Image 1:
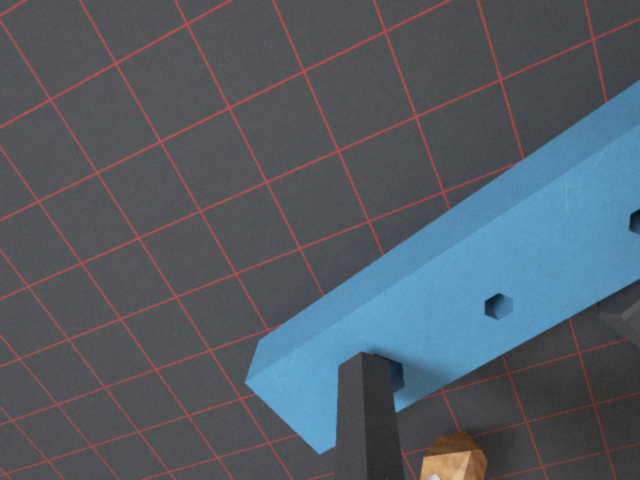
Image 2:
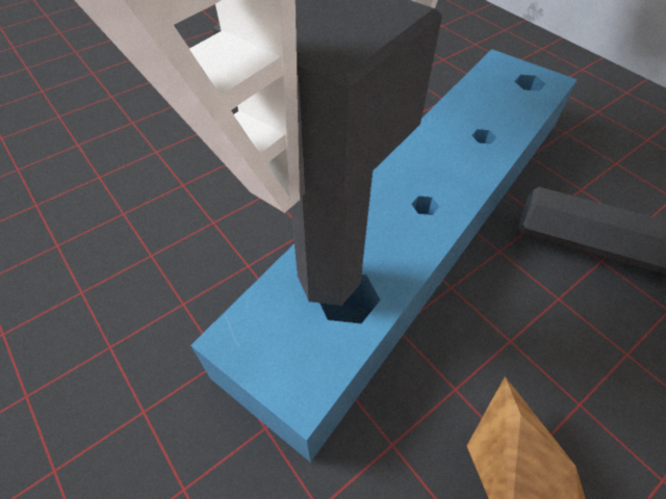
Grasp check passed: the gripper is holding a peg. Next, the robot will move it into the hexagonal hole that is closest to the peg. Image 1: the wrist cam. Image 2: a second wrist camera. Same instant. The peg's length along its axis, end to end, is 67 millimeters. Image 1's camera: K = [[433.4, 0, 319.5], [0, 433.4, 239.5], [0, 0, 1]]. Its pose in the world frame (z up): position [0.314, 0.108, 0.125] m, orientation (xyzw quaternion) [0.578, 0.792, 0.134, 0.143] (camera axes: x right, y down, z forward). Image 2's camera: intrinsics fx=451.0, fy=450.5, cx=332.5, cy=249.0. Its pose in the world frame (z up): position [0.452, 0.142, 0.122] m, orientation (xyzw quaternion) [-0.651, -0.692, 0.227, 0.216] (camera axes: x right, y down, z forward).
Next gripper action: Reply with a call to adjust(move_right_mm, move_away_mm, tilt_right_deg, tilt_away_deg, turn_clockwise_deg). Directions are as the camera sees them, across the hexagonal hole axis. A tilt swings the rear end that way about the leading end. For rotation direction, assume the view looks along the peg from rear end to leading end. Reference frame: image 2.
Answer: adjust(4.9, -2.6, 0, -1, 0)
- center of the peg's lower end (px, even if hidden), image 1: [365, 372]
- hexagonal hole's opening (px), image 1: [378, 377]
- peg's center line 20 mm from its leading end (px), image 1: [367, 426]
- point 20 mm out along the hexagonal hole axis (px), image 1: [382, 431]
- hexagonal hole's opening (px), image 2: [347, 296]
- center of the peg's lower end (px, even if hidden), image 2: [328, 282]
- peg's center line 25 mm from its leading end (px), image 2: [329, 217]
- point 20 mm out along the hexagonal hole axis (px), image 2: [350, 250]
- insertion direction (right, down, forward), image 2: [0.00, 0.59, 0.80]
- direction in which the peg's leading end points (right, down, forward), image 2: [-0.01, 0.60, 0.80]
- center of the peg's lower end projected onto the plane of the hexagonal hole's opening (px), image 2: [328, 287]
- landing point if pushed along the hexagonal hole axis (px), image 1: [364, 366]
